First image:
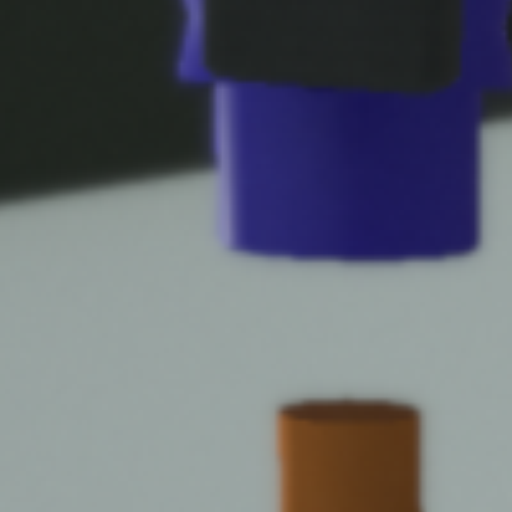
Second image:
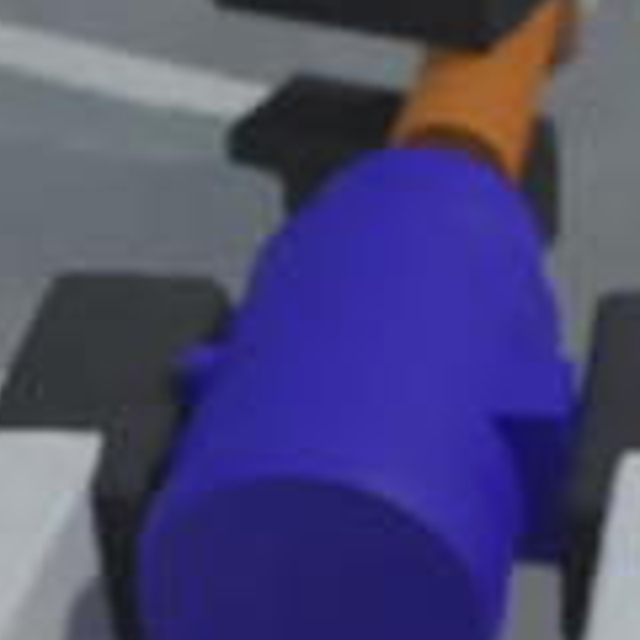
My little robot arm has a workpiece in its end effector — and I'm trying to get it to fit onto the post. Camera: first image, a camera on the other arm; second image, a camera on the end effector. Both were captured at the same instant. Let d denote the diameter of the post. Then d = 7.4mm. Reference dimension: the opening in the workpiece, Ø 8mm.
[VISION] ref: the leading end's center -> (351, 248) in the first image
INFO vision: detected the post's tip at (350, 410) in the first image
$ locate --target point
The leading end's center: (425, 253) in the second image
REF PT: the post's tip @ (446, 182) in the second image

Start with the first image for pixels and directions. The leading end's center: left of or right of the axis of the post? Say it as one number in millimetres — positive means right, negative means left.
0.2

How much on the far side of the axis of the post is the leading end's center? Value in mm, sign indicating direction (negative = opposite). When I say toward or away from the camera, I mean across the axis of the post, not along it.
0.0

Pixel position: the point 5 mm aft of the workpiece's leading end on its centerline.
(350, 145)

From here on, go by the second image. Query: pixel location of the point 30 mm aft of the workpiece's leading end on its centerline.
(325, 576)

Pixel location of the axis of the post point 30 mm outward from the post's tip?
(353, 471)

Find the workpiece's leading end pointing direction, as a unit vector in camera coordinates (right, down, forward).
[0.03, -0.57, 0.82]

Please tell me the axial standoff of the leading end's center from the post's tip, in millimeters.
8.2 mm

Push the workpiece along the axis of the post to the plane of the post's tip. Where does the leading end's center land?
(447, 185)

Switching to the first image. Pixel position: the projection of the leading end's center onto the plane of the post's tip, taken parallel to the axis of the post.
(353, 410)

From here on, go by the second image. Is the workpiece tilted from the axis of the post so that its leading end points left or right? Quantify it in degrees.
0°
